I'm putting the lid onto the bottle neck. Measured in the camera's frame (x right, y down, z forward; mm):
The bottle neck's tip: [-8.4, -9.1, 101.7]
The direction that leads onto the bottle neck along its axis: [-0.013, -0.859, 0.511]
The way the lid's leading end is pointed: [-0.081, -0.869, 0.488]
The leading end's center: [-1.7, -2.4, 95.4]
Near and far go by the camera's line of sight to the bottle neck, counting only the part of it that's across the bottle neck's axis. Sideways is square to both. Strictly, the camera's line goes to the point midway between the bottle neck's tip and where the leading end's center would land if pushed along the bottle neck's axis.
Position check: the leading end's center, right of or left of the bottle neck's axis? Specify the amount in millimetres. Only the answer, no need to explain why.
6.4 mm right
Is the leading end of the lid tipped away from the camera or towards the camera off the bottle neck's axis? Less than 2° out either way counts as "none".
none
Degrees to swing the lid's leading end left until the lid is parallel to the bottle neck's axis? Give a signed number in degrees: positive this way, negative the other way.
-4
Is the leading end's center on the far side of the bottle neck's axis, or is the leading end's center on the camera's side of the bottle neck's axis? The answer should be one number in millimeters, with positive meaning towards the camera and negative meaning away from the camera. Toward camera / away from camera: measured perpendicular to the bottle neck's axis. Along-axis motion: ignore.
+2.4
